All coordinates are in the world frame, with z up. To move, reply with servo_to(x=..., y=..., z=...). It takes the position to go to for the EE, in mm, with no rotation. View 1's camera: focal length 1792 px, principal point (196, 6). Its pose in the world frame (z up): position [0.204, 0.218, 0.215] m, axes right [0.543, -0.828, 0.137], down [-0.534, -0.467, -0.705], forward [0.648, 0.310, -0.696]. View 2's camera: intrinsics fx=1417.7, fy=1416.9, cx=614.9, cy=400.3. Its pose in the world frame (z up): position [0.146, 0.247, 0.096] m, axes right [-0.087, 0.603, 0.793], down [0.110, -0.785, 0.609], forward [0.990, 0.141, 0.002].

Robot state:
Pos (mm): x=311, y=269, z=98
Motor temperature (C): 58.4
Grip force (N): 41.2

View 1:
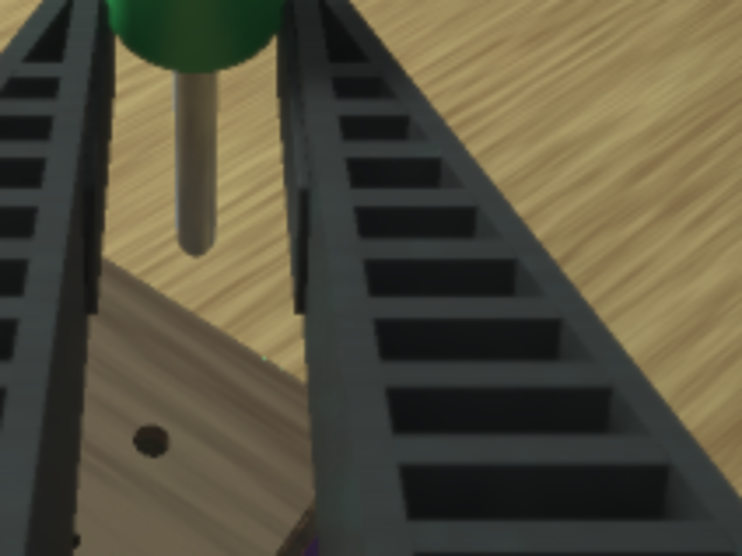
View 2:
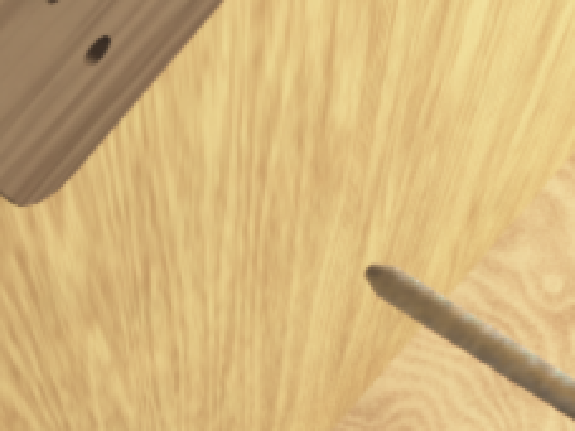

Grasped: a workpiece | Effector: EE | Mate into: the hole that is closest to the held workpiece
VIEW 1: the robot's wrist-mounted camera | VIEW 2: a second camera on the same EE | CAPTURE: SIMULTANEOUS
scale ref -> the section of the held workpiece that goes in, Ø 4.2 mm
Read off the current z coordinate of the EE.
98 mm
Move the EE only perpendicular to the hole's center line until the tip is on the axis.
servo_to(x=314, y=270, z=98)
